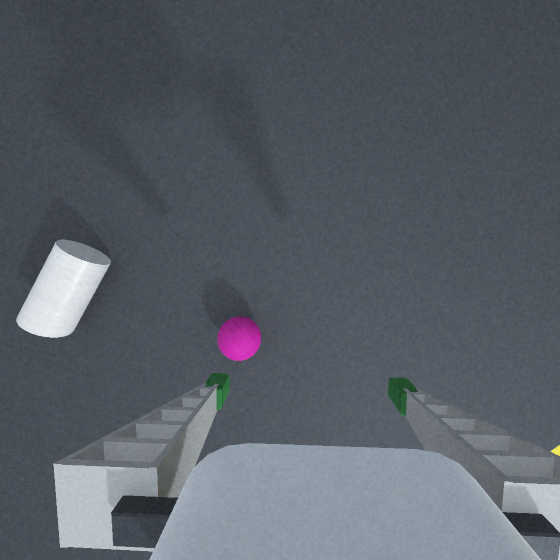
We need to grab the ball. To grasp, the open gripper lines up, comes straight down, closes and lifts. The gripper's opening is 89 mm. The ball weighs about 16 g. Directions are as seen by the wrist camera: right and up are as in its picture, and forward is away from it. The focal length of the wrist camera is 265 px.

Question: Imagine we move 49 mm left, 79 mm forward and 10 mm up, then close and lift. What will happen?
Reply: It's held firmly, and lifts cleanly.

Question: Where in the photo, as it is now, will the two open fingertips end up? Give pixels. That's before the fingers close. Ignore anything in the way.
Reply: (190, 336) and (293, 338)
